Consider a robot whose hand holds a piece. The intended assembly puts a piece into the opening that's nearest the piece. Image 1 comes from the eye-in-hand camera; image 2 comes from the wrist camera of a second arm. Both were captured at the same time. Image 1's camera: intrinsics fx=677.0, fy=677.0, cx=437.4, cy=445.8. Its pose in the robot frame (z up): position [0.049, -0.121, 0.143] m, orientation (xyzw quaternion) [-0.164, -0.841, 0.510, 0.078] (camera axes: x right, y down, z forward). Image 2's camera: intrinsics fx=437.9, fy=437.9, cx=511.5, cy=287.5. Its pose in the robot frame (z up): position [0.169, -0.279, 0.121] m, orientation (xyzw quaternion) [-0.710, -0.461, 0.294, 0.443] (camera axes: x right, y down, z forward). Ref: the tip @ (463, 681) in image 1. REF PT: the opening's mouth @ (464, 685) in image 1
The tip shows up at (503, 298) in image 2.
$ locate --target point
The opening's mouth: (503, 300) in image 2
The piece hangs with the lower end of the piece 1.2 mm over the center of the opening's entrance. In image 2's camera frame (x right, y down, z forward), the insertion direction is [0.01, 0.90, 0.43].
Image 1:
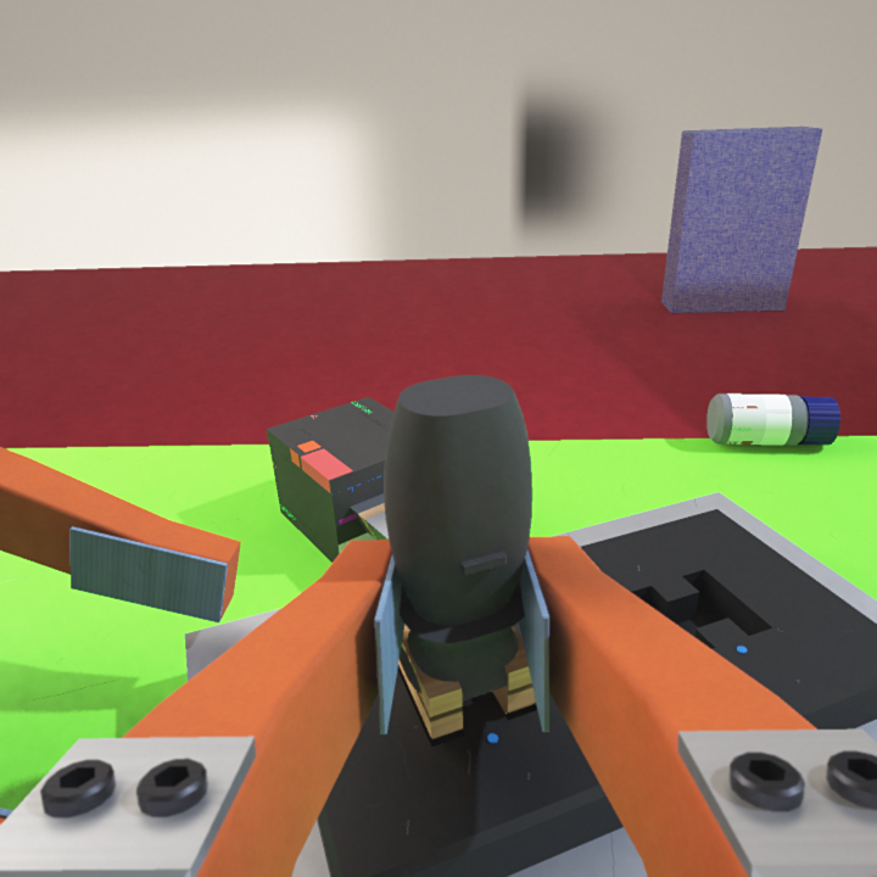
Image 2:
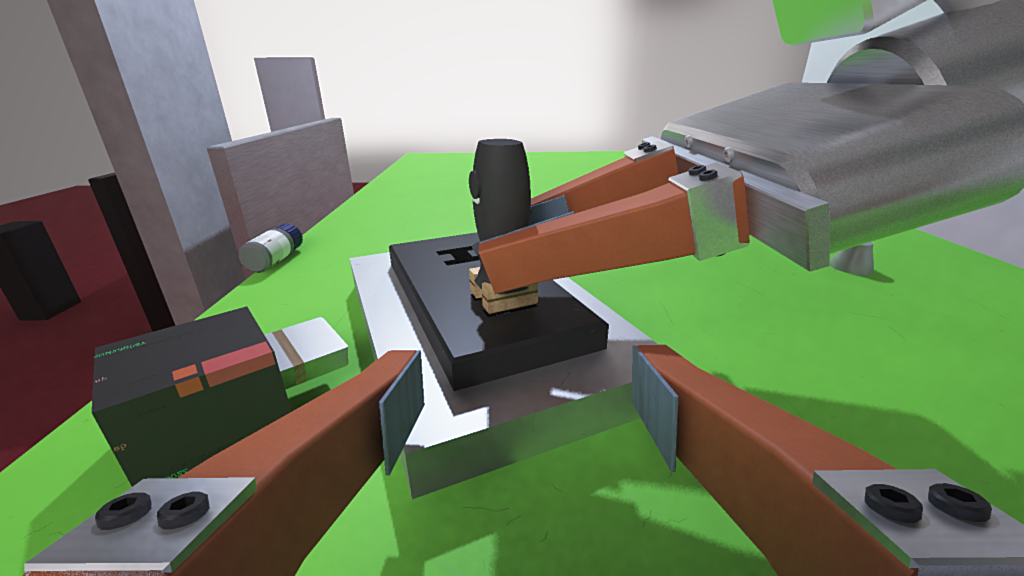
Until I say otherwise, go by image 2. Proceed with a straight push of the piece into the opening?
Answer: Yes. It's lined up and straight, so push it straight in.

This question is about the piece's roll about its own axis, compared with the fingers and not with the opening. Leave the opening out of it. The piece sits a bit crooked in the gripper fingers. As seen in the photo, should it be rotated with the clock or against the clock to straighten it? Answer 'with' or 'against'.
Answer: with

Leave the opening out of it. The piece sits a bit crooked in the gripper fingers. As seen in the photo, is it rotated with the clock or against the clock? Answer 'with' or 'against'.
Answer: against

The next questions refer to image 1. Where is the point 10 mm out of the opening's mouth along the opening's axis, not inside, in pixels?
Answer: (463, 650)

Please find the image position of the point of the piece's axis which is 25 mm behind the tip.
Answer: (461, 587)

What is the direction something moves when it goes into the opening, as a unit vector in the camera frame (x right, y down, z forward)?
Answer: [0.04, 0.88, 0.47]

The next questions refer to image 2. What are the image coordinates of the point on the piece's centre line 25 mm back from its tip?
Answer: (502, 243)

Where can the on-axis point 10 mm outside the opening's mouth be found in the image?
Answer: (502, 279)

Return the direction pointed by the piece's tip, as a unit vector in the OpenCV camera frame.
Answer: [0.01, 0.90, 0.43]

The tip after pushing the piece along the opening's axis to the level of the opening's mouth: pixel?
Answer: (503, 300)

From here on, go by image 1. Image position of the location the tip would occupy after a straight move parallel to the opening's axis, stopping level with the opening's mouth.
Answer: (463, 686)
